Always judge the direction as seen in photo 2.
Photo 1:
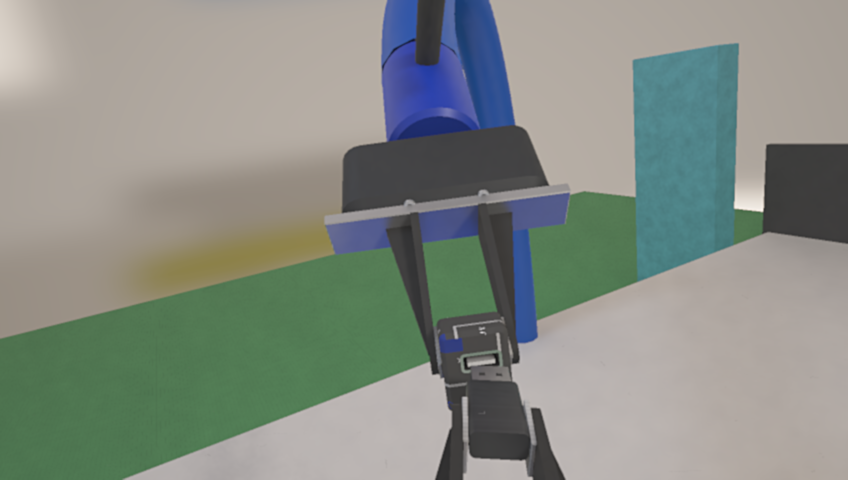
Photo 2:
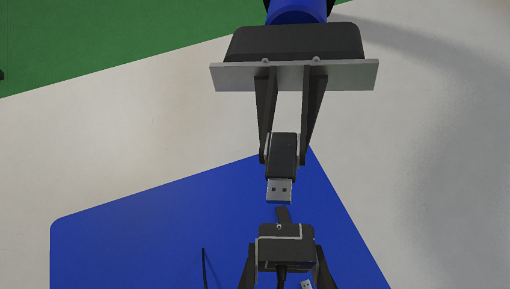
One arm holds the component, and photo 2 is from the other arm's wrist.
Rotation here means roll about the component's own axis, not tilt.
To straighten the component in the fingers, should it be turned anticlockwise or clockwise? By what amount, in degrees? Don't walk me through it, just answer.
0 degrees
